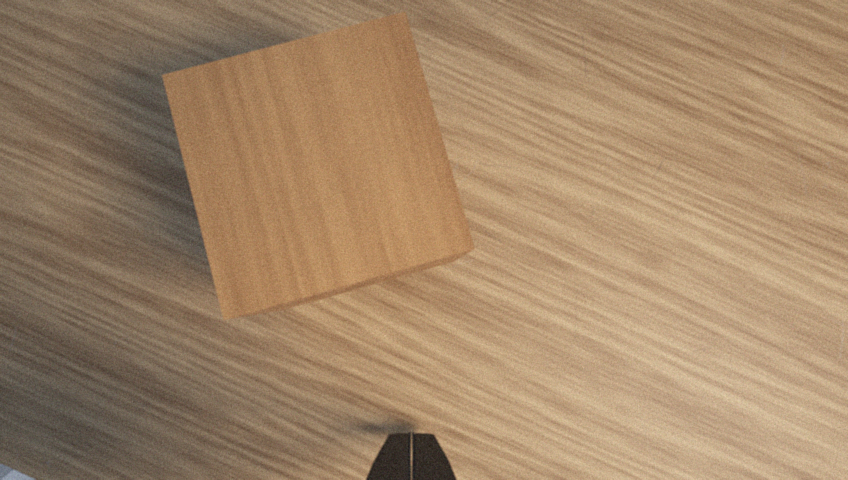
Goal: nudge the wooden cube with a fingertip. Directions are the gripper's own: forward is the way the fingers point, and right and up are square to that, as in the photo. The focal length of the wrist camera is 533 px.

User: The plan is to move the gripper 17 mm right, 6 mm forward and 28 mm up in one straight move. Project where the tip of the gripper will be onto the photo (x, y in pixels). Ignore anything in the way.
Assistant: (466, 340)

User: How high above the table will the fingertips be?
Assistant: 6 mm

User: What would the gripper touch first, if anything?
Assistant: Nothing
